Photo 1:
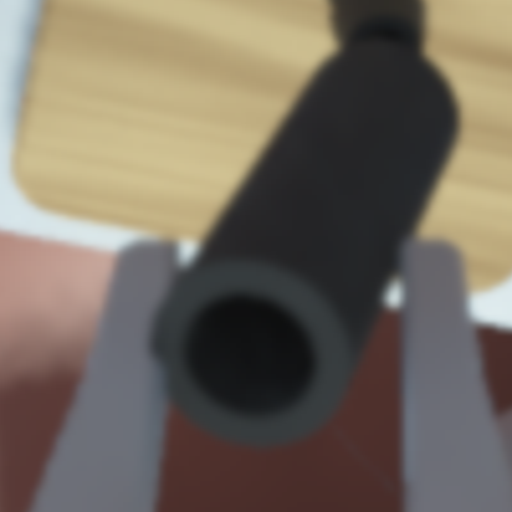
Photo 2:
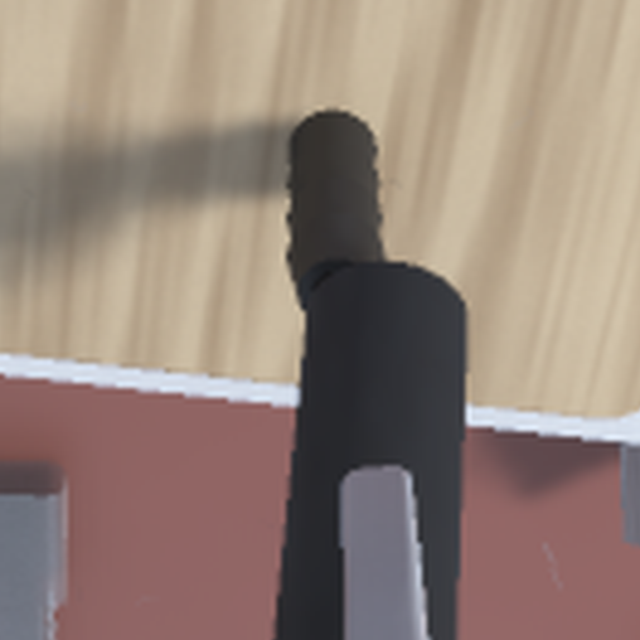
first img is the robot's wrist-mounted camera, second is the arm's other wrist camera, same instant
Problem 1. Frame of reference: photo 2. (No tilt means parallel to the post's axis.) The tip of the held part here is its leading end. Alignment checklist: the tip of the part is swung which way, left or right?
right
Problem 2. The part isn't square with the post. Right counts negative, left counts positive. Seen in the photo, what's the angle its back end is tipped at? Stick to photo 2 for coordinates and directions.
5°
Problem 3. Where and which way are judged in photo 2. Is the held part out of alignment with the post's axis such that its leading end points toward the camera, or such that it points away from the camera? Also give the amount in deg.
toward, 16°
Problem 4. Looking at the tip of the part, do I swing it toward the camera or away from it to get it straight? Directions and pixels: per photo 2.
Away
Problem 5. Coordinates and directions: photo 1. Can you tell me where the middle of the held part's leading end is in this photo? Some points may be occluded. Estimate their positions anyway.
(381,115)
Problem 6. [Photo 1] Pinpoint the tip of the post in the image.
(384,51)
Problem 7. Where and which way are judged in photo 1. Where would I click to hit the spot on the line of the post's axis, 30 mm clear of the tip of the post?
(421,248)
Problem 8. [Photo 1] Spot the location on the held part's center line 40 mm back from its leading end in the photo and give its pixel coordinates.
(257,341)
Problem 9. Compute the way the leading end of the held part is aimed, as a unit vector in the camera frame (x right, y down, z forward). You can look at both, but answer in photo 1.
[0.20, -0.42, 0.89]
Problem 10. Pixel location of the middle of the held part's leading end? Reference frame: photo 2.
(387,315)
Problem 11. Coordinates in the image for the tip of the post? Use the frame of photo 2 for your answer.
(336,293)
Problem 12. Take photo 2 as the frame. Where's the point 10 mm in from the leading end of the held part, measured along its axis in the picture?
(380,412)
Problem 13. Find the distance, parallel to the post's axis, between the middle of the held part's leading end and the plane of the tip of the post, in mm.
3.4 mm
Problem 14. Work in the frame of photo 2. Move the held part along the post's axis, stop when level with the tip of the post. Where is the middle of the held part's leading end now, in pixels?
(385,293)
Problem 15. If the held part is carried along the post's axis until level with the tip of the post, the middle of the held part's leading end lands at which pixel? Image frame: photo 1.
(378,95)
